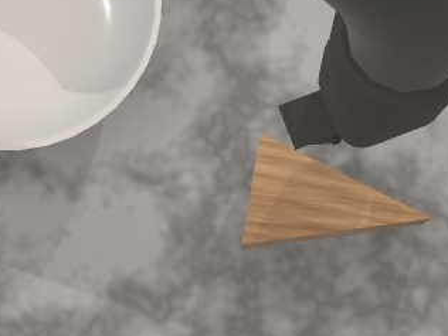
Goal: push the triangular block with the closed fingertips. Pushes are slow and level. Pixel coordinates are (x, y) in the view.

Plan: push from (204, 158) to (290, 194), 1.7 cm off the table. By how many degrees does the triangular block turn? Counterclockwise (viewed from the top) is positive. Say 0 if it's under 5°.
0
